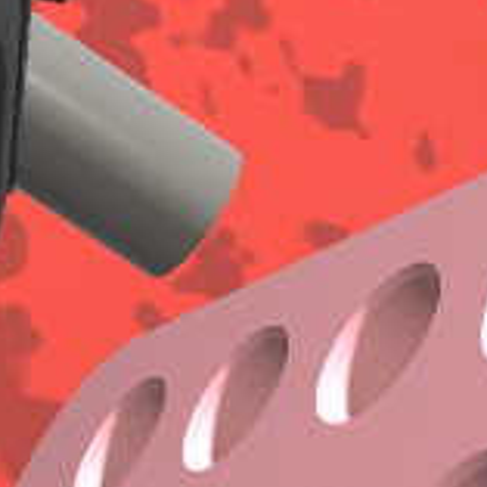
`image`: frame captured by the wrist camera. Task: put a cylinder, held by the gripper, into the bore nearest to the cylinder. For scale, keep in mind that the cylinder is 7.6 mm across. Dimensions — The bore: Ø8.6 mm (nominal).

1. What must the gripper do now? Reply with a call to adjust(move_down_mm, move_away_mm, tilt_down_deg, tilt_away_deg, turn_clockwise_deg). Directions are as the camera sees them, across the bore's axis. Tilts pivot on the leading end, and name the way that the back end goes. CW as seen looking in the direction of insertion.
adjust(0.3, -0.1, 0, 0, 0)
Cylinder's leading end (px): (193, 213)
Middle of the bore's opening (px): (376, 342)
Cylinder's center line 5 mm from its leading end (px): (112, 159)
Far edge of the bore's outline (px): (350, 324)
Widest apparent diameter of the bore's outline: 169 px
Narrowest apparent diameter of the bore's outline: 66 px
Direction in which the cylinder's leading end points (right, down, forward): [0.82, 0.52, 0.22]
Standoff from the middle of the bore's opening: 11.8 mm
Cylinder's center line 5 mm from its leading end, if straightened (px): (112, 159)
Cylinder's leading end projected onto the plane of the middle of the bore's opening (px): (379, 337)
